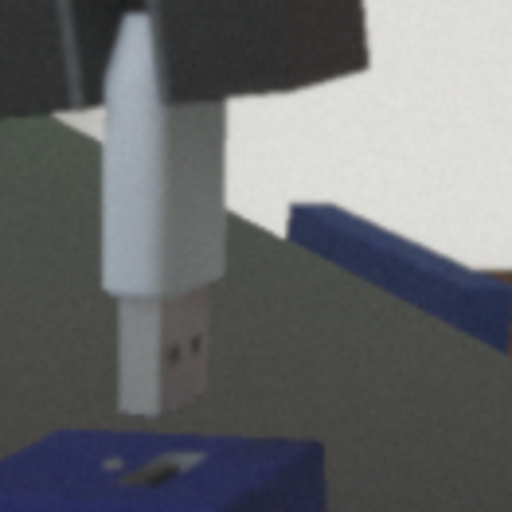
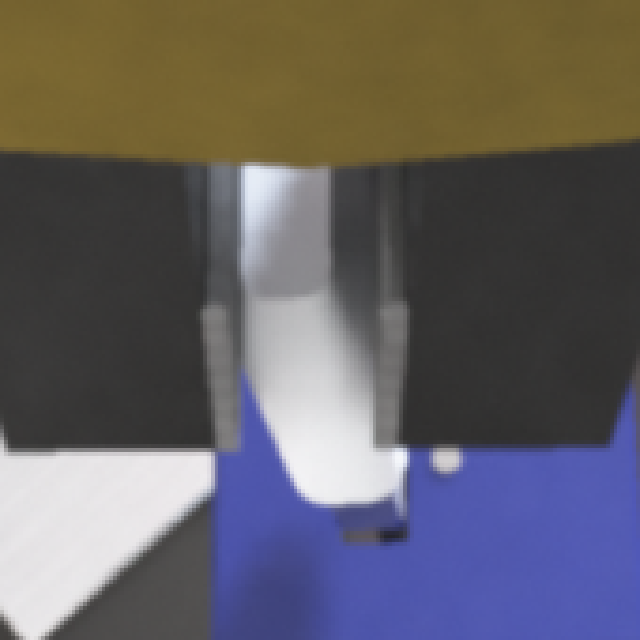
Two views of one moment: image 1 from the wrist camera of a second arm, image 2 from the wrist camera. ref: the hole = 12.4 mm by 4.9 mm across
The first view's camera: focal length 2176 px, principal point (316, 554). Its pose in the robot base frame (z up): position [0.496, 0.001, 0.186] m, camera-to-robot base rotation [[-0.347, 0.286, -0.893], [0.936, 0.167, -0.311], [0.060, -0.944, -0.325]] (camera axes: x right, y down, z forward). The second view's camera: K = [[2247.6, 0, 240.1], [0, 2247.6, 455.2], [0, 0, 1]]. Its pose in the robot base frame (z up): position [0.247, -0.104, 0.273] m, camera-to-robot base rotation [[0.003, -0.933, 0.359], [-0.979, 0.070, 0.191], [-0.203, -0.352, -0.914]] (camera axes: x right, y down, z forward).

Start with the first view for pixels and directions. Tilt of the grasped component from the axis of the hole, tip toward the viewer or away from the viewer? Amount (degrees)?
2° away

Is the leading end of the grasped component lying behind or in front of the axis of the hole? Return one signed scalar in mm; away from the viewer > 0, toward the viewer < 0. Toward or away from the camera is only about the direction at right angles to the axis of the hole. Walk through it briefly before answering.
The first view: tip at (163, 403), hole at (162, 468)
The second view: tip at (370, 448), hole at (373, 461)
Let g be the gap along the axis, d the offset away from the first view's camera, and s the offset to the right in the first view
s ≈ 0.6 mm
In the first view it looks 6.5 mm out along the axis: 0.97 g + 0.25 d = 6.5
In the second view it looks 0.9 mm out along the axis: 0.36 g - 0.87 d - 0.33 s = 0.9
Solving: g = 6.3 mm, d = 1.4 mm
Final answer: 1.4
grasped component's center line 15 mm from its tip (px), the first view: (165, 253)
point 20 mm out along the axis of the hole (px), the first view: (148, 269)
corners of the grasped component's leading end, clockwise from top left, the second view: (337, 371), (400, 366), (404, 529), (339, 532)
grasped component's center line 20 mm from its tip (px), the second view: (330, 334)
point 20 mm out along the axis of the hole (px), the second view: (361, 350)
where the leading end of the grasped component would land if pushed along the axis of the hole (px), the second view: (373, 480)
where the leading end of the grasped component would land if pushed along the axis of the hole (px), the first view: (167, 465)
